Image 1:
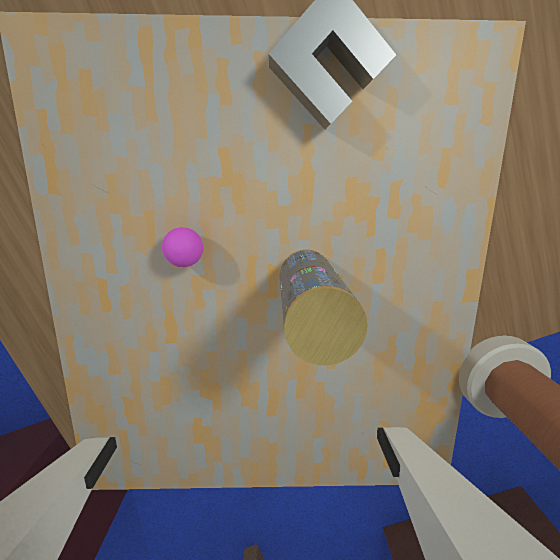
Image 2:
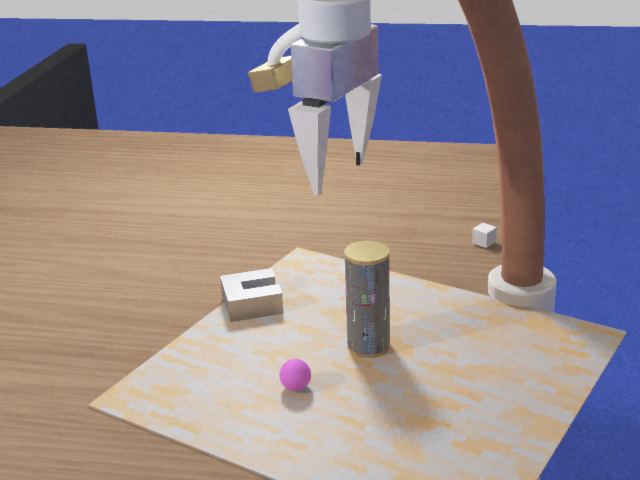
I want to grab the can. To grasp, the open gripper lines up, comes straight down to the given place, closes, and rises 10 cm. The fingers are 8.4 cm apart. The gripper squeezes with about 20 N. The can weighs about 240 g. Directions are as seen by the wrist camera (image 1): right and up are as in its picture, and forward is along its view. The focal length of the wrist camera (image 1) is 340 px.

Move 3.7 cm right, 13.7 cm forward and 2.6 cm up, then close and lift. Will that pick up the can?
Yes

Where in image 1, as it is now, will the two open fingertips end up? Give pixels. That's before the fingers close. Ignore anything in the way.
[258, 315] and [374, 312]

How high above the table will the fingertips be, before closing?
10.3 cm

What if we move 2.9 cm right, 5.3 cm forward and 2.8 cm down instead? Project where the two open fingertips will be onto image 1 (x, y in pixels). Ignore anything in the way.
[231, 446] and [406, 440]

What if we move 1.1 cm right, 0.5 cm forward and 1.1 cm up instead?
[157, 402] and [406, 394]
